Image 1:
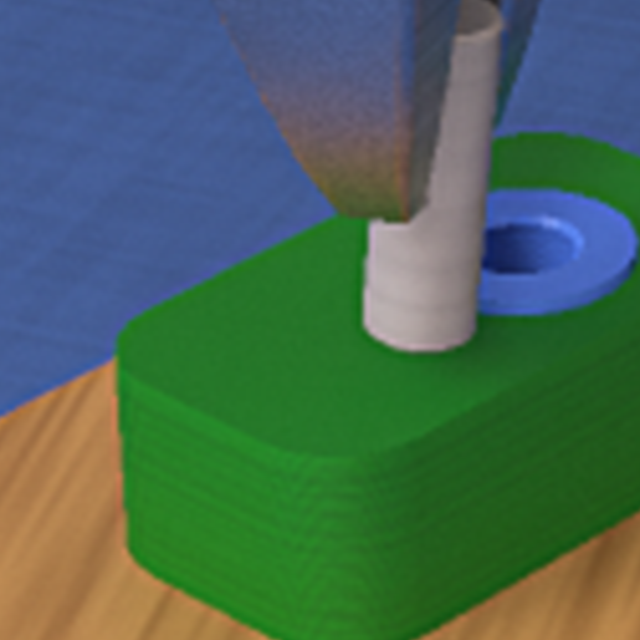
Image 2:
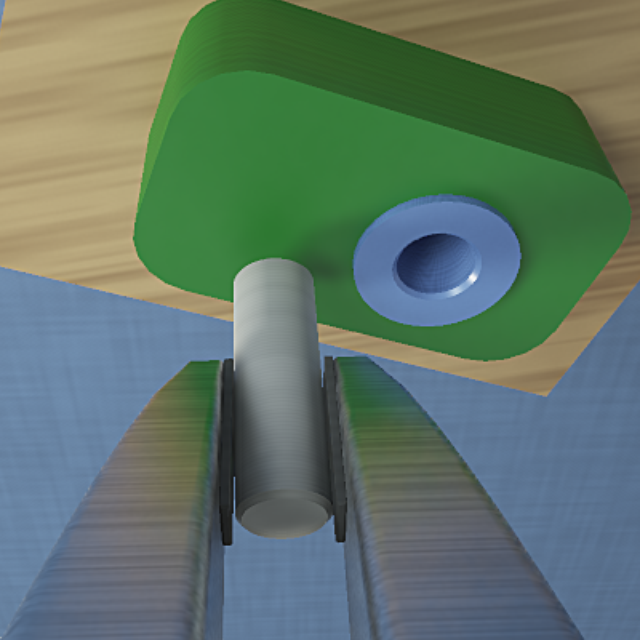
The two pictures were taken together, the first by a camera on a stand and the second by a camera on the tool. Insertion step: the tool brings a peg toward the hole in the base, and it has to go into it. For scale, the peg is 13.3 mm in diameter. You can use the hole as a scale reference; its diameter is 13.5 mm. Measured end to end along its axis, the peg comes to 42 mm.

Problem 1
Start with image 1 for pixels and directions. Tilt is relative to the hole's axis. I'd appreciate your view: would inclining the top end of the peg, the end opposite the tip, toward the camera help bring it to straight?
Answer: No
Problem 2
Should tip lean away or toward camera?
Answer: toward
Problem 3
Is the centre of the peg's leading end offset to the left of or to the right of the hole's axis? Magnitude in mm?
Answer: 12.5 mm left
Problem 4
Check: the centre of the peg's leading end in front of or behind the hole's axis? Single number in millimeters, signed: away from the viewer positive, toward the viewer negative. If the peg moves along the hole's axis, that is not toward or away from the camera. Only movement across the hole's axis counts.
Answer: -24.8
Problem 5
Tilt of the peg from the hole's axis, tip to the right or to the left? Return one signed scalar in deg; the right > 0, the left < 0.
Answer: -7
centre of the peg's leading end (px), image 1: (418, 326)
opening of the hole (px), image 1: (520, 244)
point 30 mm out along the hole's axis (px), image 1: (511, 21)
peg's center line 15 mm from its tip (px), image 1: (428, 215)
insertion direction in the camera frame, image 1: [0.04, 0.95, 0.32]
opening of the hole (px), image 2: (436, 267)
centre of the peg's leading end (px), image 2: (273, 281)
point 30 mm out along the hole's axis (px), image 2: (470, 406)
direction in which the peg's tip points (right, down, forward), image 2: [-0.04, -0.70, 0.71]
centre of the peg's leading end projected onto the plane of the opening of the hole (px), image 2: (273, 268)
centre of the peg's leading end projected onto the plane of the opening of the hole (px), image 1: (419, 351)
